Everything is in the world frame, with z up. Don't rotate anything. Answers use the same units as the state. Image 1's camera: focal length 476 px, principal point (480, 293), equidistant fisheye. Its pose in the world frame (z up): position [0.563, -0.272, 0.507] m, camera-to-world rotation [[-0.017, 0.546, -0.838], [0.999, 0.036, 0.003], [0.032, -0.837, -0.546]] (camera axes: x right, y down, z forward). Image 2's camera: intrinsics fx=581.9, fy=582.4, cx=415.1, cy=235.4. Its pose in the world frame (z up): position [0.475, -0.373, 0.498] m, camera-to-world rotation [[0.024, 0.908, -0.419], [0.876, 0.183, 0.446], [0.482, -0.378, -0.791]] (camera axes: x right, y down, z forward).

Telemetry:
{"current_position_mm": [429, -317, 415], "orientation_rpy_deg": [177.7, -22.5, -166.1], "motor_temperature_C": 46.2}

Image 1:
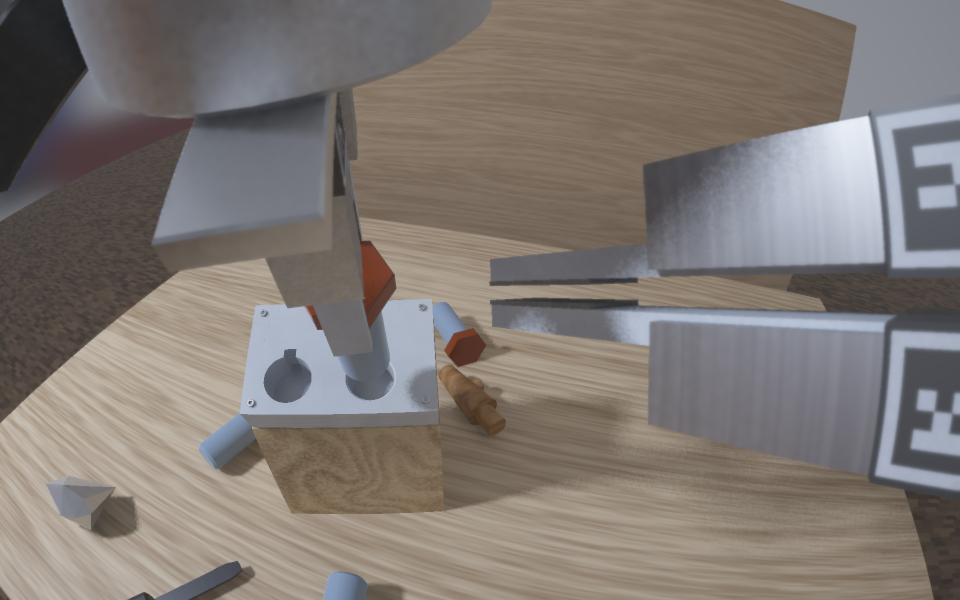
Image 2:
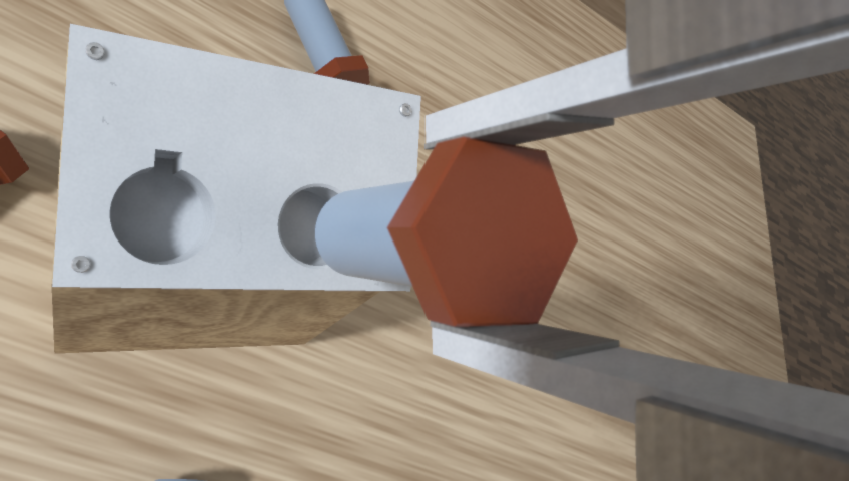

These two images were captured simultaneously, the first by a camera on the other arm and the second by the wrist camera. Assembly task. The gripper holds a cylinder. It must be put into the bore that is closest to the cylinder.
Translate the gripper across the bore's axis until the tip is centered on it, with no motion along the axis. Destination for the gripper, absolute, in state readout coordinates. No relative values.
[427, -318, 416]
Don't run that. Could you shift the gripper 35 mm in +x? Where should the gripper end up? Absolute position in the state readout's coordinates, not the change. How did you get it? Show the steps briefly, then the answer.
Now at [429, -317, 415]
Move by [35, 0, 0]
x: 429 + 35 = 464
y: -317 + 0 = -317
z: 415 + 0 = 415
Answer: [464, -317, 415]
